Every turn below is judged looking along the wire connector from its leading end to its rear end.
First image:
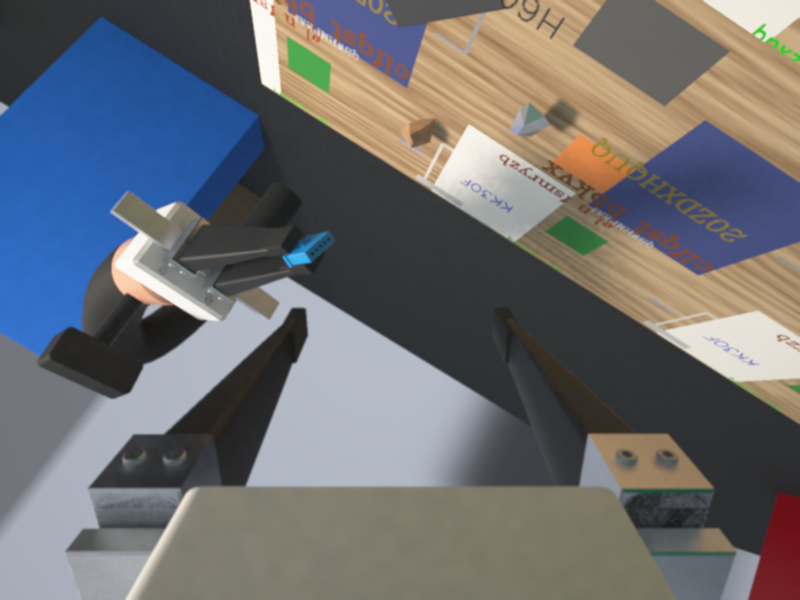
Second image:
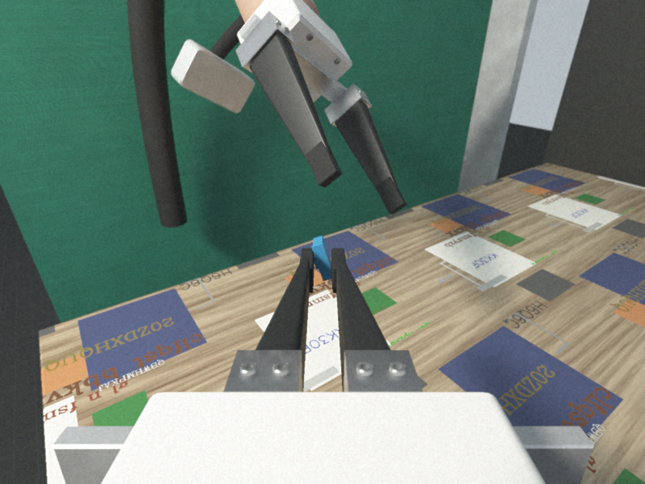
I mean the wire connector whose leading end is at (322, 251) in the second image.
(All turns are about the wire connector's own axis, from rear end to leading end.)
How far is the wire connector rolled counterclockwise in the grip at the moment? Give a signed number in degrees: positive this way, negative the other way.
-18
